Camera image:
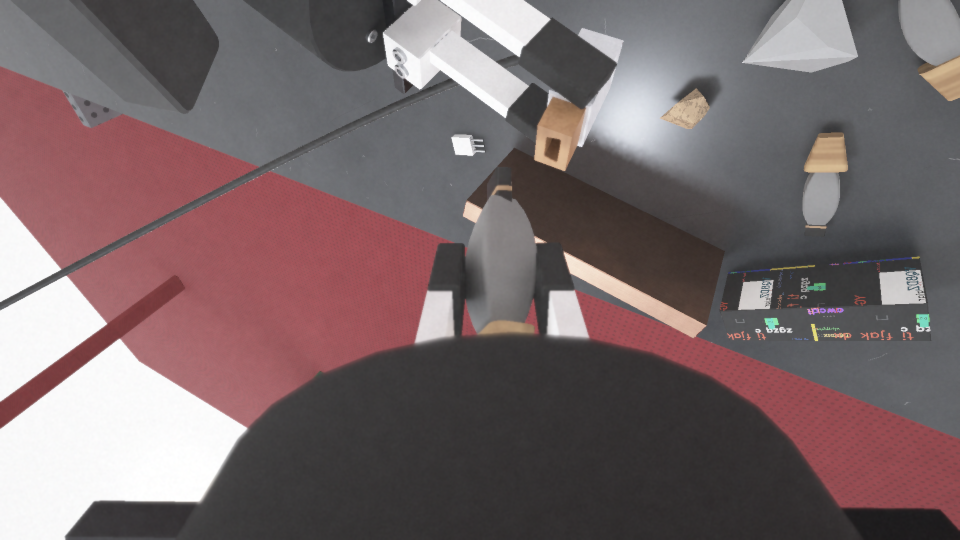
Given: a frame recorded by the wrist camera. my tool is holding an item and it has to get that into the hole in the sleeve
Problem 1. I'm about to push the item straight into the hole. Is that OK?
No. Tilt the item's rear end 23.0° left and 12.0° away from the camera, pivoting on its leading end. Roll it 20.0° counterclockwise, as seen from its rear end. Move the item 11 mm right. Then slide it straight in.
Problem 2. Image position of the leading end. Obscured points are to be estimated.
[498, 177]
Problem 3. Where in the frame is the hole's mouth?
[551, 149]
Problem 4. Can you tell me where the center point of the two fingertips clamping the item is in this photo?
[499, 267]
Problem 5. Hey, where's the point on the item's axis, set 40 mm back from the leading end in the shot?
[499, 300]
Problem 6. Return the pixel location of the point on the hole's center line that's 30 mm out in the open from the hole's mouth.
[512, 229]
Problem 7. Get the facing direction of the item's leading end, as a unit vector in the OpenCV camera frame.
[0.01, -0.89, 0.45]
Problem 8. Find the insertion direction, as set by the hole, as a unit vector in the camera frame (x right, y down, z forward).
[0.43, -0.85, 0.31]
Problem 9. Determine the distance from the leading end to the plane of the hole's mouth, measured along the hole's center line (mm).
17 mm
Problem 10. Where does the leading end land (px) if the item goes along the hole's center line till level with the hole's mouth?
[521, 134]
